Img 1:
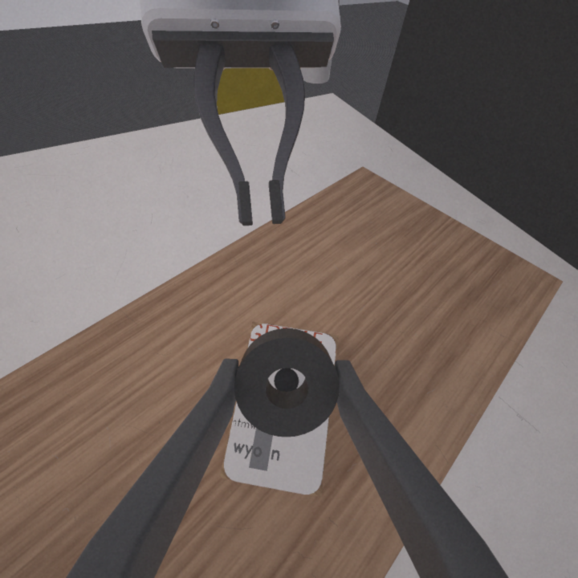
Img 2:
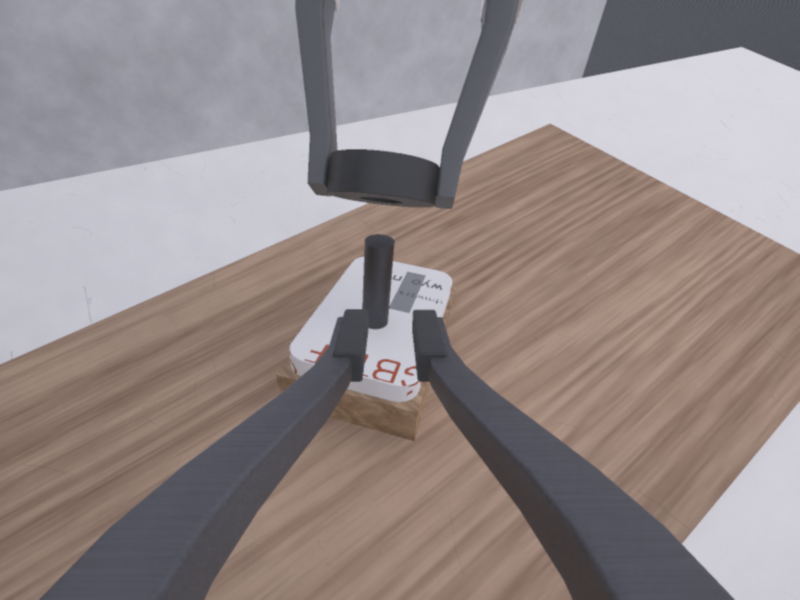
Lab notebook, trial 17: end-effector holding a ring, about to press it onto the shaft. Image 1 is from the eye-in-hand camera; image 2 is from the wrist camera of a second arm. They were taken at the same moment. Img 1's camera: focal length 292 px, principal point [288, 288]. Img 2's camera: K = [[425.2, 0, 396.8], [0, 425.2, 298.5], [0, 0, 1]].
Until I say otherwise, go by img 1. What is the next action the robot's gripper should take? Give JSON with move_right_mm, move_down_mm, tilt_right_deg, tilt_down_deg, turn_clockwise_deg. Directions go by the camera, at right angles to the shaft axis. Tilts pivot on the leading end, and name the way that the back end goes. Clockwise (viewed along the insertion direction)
{"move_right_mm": 0.0, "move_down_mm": 2.6, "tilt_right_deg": -1, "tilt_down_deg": -27, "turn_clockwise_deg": 0}
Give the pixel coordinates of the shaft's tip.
[286, 380]
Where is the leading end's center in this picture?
[286, 373]
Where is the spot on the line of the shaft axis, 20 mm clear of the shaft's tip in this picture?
[286, 379]
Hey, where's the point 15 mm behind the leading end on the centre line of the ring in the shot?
[286, 387]
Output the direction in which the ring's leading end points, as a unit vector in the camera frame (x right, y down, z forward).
[-0.02, -0.13, 0.99]
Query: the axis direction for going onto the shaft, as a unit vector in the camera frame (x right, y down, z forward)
[-0.01, 0.34, 0.94]
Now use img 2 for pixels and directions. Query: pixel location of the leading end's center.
[381, 200]
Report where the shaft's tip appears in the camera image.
[379, 241]
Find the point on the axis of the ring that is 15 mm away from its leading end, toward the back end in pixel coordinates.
[385, 164]
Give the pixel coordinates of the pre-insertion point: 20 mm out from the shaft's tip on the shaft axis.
[382, 199]
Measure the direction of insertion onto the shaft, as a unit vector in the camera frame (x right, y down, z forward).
[-0.08, 0.82, 0.57]
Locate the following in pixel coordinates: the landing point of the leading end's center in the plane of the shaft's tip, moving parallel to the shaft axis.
[378, 243]
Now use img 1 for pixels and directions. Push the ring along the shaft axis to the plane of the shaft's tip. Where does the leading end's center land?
[286, 375]
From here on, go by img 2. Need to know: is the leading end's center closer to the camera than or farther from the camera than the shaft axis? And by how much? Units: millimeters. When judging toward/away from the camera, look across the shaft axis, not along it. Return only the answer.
closer, 2.6 mm
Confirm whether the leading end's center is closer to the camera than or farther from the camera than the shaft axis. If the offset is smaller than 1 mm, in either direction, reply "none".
closer
